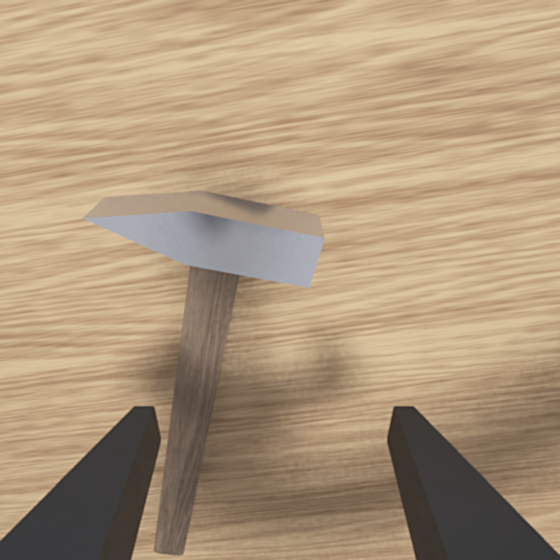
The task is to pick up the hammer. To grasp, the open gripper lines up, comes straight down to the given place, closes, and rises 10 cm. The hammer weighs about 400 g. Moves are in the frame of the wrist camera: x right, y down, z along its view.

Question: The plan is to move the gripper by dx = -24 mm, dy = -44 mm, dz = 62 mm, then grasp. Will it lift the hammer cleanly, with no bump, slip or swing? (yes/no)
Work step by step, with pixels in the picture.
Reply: Open fingertips: [145, 272] and [297, 272]
Their height above the table: 19 mm
Way in: a finger hits the hammer at [298, 266].
Answer: no

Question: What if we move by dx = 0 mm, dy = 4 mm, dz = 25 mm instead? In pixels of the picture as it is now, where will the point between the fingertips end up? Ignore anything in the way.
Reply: [275, 409]

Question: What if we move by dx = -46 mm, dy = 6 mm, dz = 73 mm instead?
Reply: [175, 380]
